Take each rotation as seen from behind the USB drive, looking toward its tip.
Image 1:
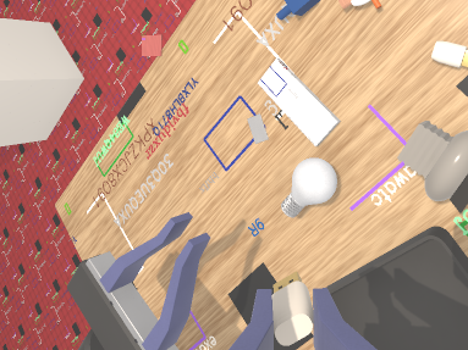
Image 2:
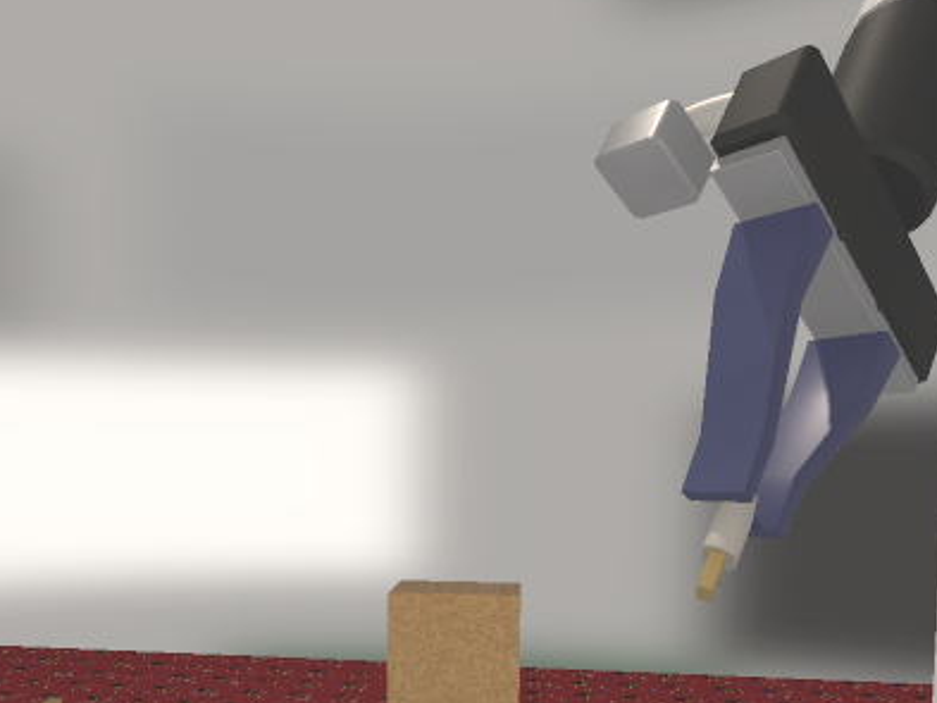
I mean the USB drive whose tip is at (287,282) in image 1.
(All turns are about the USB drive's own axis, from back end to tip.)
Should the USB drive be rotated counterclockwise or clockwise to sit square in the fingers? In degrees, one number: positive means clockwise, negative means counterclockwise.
+29
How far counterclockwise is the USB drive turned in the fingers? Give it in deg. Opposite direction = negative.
+29
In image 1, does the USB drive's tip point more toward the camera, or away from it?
Away
